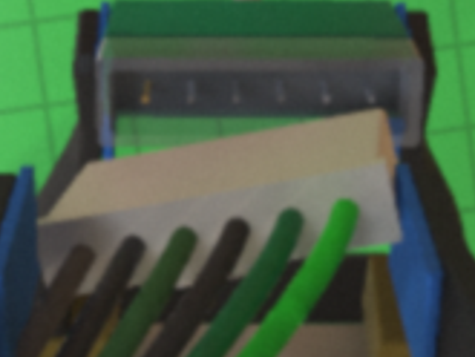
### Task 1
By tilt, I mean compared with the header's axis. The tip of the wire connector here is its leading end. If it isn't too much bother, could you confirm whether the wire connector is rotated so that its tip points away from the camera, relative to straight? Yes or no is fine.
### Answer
Yes
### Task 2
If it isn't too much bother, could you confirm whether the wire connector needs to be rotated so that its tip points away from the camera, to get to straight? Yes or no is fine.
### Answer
No
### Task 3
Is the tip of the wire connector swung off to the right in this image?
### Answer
Yes.
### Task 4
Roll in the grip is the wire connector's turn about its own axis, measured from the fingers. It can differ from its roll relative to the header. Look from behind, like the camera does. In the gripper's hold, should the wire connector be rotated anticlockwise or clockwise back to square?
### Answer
It should be rotated clockwise by 14 degrees.
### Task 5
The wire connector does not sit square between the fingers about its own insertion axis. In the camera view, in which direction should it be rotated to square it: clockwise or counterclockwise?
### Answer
Clockwise
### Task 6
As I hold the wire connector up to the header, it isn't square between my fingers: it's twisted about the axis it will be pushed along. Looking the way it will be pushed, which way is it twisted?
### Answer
Counterclockwise
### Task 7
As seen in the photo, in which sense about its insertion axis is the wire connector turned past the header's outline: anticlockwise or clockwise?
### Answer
anticlockwise
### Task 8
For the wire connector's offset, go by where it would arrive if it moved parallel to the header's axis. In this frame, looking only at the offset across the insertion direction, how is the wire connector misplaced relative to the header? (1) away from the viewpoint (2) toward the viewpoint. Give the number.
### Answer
1
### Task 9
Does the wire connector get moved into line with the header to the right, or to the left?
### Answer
right
